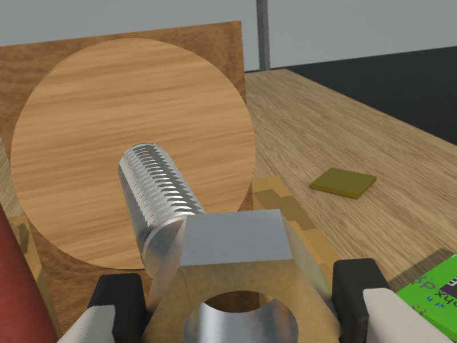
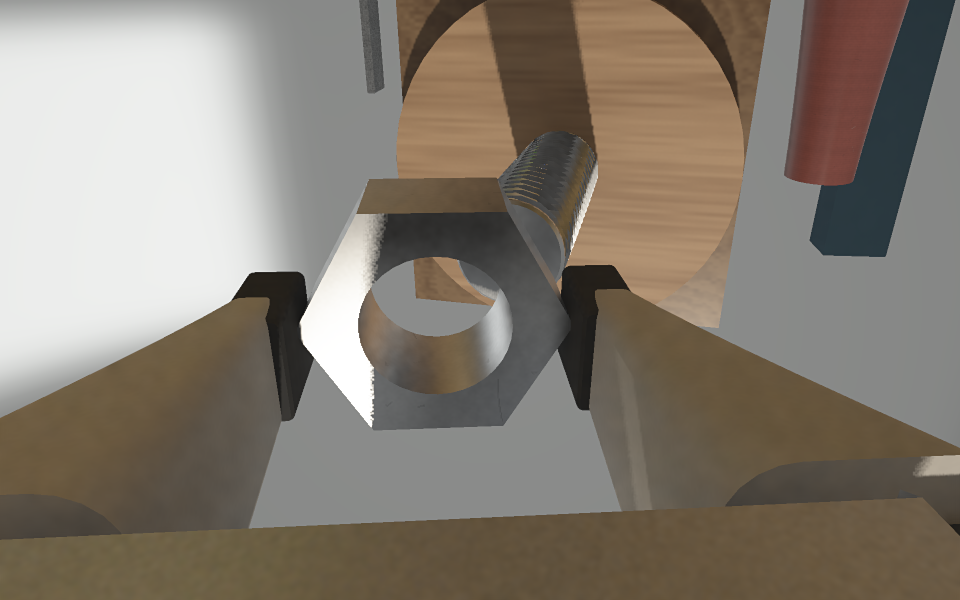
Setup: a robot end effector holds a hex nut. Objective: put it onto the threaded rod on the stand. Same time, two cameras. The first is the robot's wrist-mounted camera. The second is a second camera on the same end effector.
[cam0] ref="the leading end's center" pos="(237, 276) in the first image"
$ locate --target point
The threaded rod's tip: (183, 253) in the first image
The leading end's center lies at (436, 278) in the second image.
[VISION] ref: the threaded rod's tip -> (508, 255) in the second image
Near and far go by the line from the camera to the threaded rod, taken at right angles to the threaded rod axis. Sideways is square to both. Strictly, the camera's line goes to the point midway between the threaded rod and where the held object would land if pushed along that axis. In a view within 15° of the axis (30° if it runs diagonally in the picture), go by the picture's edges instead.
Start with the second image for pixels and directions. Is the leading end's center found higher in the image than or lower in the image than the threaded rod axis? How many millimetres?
higher, 0.3 mm

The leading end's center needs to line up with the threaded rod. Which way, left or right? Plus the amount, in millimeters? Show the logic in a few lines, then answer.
Leading end at (436, 278), threaded rod at (508, 255)
Gap along the axis ≈ 15.6 mm
Pushed straight on, it lands at (459, 249)
Its miss has a component of 49.4 px left
Scale that way ≈ 4.7 px/mm
Offset = 49.4 / 4.7 = 10.5 mm
Answer: right, 10.5 mm

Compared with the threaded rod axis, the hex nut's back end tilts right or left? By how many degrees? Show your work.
Leading end at (436, 278)
20 mm back along its center line: (435, 327)
If it were straight, that would be at (397, 327)
The difference has a component of 36.9 px right
At about 5.94 px/mm, that's 36.9 / 5.94 = 6.2 mm
Its back end leans asin(6.2 / 20) = 18° that way, so its leading end points left
Answer: right, 18°
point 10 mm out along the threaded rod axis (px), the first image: (192, 273)
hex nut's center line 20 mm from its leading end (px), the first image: (241, 335)
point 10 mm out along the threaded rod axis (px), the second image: (497, 273)
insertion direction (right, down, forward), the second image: [0.24, -0.42, 0.87]
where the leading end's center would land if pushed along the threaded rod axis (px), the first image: (218, 245)
